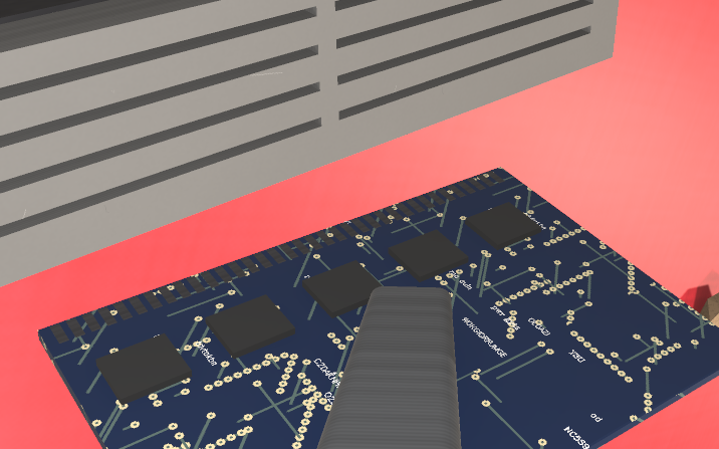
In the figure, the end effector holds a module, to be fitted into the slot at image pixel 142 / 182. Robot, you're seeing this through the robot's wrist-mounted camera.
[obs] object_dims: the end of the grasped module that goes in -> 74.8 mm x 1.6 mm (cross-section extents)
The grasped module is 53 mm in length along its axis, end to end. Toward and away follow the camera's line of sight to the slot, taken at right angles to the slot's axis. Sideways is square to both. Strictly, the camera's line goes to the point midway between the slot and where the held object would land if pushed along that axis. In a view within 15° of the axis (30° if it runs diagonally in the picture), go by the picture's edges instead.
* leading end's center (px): [301, 240]
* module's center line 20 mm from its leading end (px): [377, 317]
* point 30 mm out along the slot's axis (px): [231, 260]
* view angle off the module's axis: 46°
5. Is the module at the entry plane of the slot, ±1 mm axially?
no
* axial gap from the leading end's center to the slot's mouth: 44.2 mm
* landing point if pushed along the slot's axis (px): [159, 128]
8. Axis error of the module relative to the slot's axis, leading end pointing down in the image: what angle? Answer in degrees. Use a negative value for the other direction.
-5
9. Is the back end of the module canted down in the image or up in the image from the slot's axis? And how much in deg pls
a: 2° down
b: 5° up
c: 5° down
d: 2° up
c
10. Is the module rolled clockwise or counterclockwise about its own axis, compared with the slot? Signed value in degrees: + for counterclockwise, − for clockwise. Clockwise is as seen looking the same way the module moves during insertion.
-1
